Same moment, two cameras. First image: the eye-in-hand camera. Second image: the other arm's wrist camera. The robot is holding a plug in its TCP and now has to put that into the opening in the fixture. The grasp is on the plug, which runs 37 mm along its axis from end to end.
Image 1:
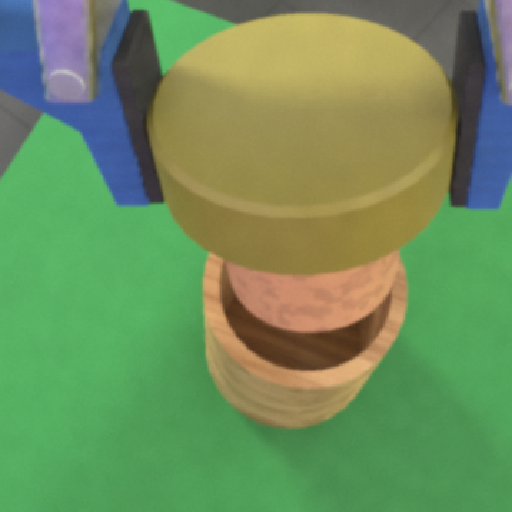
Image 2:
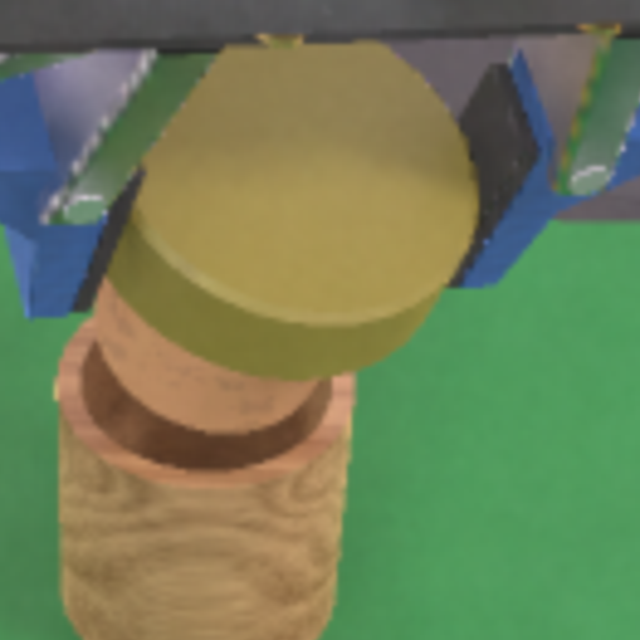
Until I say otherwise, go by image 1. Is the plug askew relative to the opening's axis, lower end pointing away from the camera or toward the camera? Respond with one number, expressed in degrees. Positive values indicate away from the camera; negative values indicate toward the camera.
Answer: -15
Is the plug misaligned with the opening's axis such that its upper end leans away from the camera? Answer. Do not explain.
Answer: Yes
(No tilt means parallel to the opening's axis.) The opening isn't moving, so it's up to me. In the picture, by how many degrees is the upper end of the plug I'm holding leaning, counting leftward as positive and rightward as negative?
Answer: 12°
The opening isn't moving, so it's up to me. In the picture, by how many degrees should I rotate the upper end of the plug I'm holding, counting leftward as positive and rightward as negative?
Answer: -12°
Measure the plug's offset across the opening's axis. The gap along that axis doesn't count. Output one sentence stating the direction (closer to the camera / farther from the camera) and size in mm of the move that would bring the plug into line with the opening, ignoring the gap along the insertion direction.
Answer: Move it 0.9 mm closer to the camera.
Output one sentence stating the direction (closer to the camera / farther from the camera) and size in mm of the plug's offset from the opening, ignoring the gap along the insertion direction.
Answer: The plug is 0.9 mm farther from the camera.
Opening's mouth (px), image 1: (307, 284)
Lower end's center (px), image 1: (313, 260)
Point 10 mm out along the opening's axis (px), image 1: (312, 264)
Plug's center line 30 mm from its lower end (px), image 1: (305, 132)
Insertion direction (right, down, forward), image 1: [-0.14, 0.47, 0.87]
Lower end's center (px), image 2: (209, 330)
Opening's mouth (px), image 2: (206, 380)
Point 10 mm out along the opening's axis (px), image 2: (208, 322)
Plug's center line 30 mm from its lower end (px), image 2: (278, 189)
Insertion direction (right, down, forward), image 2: [-0.01, 0.69, 0.73]
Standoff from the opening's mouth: 9.6 mm
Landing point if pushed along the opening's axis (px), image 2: (207, 386)
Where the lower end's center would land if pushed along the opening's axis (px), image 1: (307, 279)
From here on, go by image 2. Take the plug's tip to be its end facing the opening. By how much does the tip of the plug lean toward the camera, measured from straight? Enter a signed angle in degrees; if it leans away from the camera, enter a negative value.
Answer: -13°
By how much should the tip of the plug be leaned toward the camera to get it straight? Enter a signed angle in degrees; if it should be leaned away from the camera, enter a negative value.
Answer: 13°
